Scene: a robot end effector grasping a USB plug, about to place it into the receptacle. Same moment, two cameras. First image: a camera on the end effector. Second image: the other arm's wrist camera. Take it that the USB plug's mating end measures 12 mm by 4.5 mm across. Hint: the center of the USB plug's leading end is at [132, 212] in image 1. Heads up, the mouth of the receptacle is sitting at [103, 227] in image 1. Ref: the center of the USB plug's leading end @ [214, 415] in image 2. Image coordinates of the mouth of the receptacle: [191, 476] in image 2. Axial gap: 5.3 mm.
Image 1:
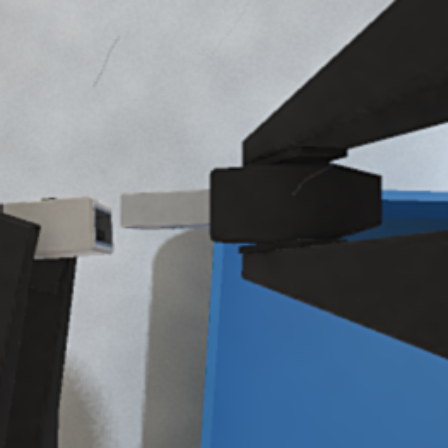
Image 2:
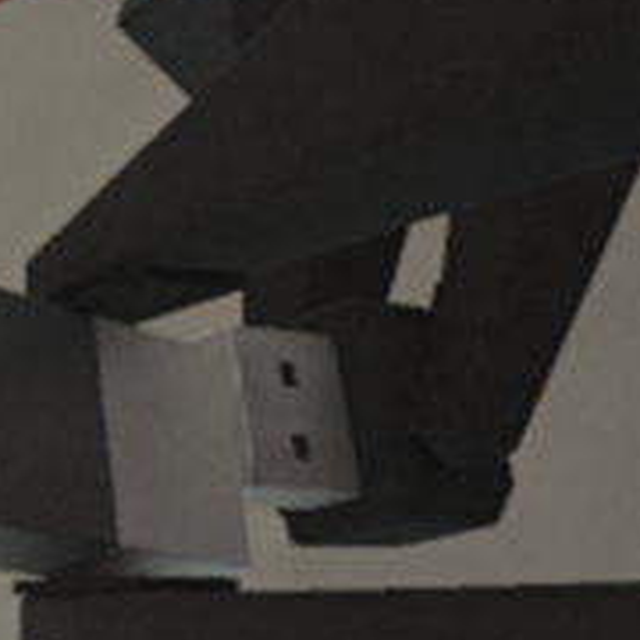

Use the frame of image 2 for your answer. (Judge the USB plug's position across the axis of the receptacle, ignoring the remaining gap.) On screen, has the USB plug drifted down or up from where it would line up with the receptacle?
Up
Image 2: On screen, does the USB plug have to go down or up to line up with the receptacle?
Down
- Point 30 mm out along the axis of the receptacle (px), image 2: [441, 532]
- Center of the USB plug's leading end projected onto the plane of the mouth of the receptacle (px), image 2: [165, 402]
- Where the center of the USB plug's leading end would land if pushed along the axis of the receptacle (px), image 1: [95, 215]
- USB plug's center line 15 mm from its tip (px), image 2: [345, 425]
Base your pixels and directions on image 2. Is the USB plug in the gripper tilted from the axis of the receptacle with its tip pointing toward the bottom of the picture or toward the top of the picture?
Down
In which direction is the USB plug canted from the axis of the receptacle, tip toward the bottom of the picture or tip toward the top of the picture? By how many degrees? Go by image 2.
7 degrees down
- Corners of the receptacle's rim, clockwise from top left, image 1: [94, 207], [110, 215], [112, 245], [95, 240]
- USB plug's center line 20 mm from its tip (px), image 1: [283, 206]
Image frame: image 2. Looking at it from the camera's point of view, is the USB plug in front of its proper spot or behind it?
behind
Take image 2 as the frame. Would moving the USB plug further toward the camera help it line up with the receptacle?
Yes
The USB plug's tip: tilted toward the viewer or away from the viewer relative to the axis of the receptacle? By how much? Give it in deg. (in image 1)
6 degrees away
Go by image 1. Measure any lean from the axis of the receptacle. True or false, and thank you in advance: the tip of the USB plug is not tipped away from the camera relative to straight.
False
